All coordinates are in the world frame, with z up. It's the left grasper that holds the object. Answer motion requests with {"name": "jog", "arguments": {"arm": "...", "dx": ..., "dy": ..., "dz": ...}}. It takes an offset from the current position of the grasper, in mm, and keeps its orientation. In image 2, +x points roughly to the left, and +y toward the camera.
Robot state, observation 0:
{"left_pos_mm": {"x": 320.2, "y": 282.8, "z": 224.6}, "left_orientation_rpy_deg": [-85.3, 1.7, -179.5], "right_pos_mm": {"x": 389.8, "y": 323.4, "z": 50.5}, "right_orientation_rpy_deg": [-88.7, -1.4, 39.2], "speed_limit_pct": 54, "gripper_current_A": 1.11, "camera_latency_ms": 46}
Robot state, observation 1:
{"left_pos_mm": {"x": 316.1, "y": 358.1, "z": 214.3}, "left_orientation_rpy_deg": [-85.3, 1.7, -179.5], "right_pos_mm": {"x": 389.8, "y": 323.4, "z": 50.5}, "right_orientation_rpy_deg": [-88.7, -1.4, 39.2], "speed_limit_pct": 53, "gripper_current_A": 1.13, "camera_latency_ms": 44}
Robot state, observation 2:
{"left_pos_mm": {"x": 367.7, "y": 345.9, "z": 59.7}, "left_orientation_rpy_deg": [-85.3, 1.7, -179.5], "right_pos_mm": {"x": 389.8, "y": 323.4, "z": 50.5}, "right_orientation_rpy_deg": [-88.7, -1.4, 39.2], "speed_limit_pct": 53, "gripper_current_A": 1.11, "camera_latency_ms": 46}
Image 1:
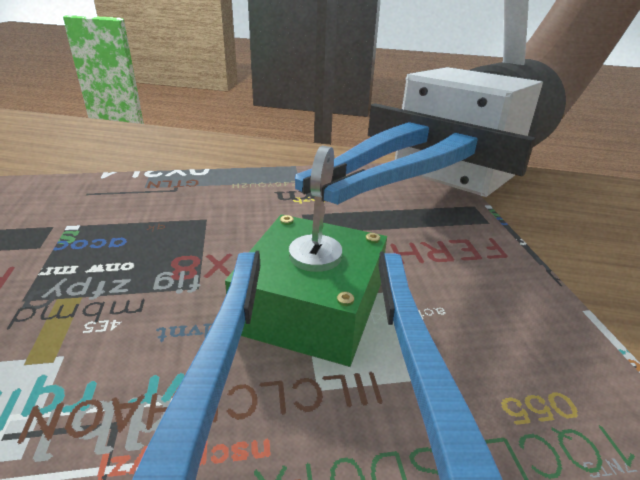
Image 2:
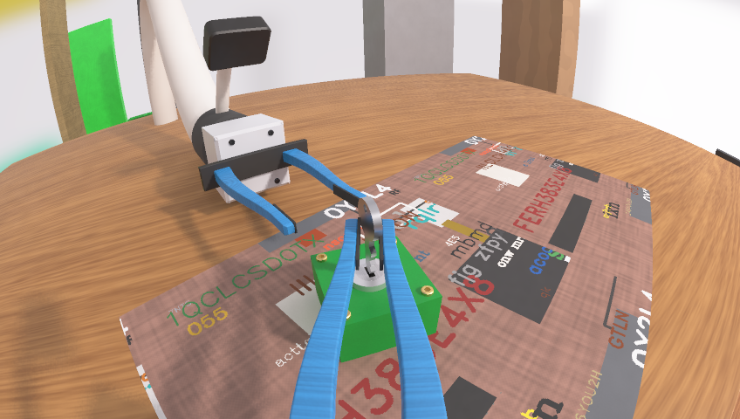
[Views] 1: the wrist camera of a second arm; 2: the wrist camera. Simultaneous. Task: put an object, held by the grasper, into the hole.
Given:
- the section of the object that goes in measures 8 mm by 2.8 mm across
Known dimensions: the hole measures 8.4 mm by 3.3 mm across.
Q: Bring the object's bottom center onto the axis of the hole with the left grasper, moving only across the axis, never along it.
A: {"name": "jog", "arguments": {"arm": "left", "dx": 0.9, "dy": -1.9, "dz": 0.0}}
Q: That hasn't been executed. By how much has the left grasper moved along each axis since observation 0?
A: {"x": 47.5, "y": 63.1, "z": -164.9}
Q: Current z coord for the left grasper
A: 59.7 mm
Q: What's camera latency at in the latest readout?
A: 46 ms
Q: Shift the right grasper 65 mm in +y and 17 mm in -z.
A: {"name": "jog", "arguments": {"arm": "right", "dx": 0.0, "dy": 65.0, "dz": -17.0}}
